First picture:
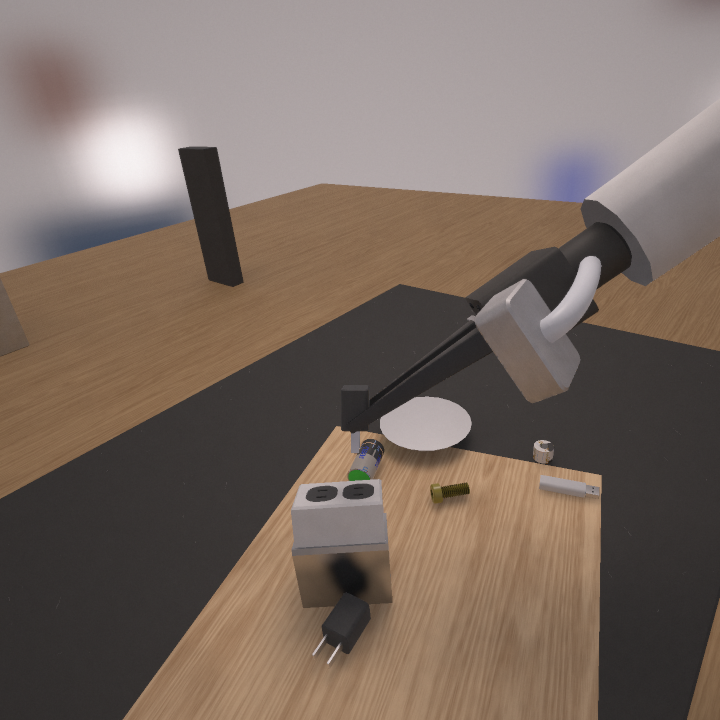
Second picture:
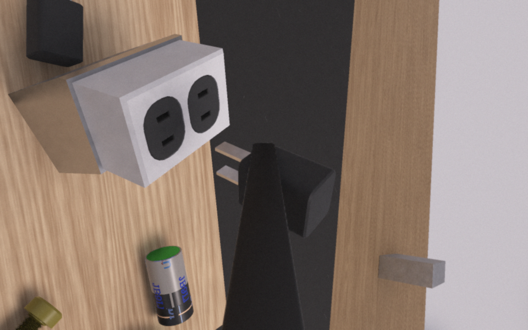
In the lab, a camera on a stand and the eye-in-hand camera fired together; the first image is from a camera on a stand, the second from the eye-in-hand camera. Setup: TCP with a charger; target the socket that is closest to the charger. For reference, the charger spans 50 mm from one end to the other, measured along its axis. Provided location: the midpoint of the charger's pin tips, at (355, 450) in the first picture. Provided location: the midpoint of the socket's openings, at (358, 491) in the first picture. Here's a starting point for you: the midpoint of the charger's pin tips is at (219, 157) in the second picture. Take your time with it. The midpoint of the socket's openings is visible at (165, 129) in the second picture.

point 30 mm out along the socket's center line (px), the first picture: (355, 454)
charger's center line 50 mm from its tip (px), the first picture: (355, 387)
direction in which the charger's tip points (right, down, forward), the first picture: [0.00, 0.99, 0.12]
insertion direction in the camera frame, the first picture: [0.08, 0.99, 0.15]
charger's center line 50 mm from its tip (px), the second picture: (320, 204)
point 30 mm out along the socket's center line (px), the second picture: (217, 146)
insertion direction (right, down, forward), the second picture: [-0.86, -0.30, 0.42]
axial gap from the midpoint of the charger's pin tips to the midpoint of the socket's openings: 31.0 mm
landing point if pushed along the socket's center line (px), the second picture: (167, 139)
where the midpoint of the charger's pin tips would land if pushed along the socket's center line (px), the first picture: (358, 488)
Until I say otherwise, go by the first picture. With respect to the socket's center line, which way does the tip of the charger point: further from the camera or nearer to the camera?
nearer
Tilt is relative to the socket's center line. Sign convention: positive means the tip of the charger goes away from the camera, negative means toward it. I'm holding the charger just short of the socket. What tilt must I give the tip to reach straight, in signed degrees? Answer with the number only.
2
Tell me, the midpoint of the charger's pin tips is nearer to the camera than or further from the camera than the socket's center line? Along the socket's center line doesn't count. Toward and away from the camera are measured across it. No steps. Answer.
further
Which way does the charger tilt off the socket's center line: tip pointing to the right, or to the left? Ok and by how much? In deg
left, 4°
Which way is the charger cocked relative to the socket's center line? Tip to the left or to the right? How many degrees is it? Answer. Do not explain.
left, 4°
